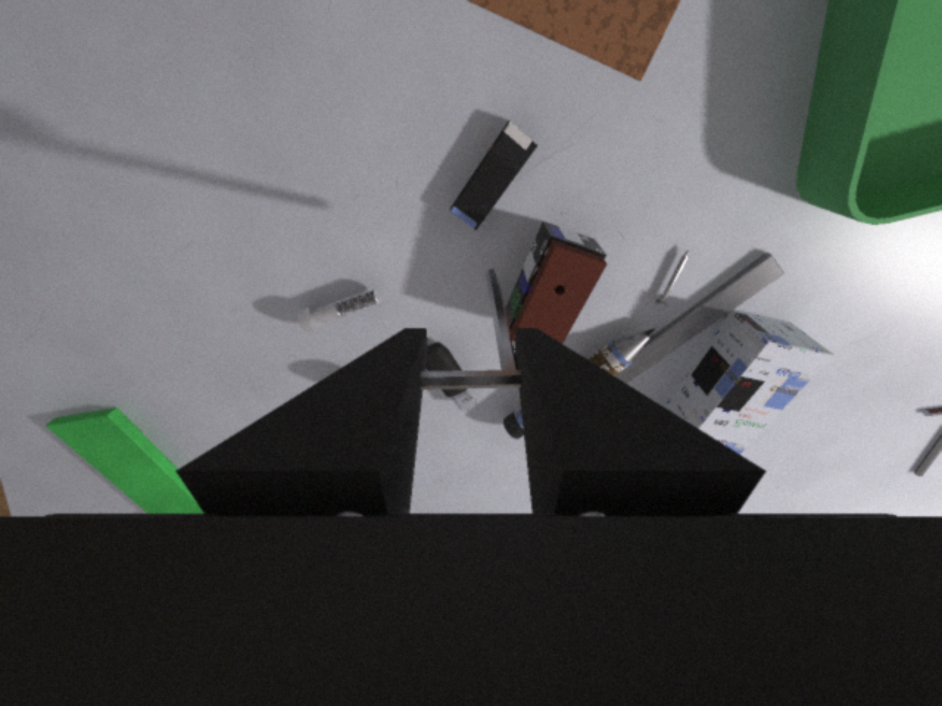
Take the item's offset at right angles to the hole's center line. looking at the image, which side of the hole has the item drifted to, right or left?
left
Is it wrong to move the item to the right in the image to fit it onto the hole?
No
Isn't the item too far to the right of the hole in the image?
No
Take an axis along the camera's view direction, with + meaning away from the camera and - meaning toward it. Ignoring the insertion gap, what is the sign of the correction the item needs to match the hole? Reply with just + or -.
+
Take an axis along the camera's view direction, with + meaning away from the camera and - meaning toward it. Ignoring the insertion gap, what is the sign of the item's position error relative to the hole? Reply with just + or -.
-
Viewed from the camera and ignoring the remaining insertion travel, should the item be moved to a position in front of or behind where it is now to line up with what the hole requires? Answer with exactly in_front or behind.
behind
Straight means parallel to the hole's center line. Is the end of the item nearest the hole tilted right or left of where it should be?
left
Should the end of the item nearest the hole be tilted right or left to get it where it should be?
right
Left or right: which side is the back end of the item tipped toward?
Right
